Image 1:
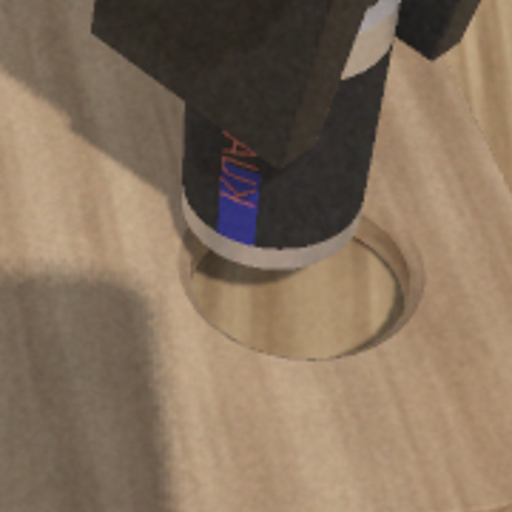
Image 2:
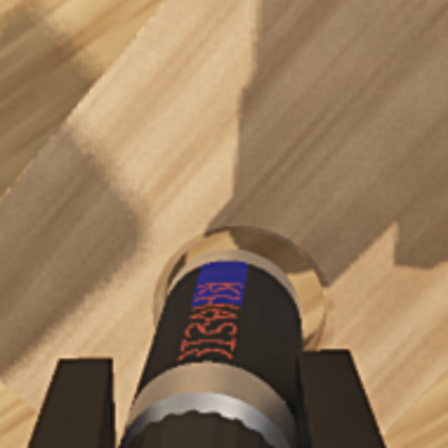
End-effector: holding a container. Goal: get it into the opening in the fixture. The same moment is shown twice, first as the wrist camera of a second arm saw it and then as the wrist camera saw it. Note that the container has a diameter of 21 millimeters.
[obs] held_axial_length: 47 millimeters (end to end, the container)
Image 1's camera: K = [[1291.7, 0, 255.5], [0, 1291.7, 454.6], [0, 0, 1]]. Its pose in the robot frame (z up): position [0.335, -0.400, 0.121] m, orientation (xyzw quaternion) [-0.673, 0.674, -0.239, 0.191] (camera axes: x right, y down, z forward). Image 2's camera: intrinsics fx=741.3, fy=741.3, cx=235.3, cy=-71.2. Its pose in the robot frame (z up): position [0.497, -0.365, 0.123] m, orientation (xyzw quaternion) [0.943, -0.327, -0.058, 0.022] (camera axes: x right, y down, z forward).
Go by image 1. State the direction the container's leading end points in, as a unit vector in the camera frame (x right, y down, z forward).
[-0.07, 0.58, 0.81]
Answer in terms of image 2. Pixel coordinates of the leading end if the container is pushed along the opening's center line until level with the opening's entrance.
(237, 286)
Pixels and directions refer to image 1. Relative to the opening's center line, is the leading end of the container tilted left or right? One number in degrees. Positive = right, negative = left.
0
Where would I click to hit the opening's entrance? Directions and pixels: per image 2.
(243, 314)
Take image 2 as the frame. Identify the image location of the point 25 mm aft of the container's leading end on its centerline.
(214, 428)
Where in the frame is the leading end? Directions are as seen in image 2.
(234, 307)
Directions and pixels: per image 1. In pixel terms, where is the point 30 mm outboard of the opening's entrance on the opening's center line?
(329, 60)
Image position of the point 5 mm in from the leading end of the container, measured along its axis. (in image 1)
(273, 184)
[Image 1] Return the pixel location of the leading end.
(270, 215)
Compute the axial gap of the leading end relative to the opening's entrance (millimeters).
5.7 mm
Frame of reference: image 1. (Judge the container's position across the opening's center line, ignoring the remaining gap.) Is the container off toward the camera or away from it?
away
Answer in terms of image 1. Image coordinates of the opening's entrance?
(301, 264)
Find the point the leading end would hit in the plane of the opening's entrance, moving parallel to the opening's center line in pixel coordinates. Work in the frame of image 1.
(266, 250)
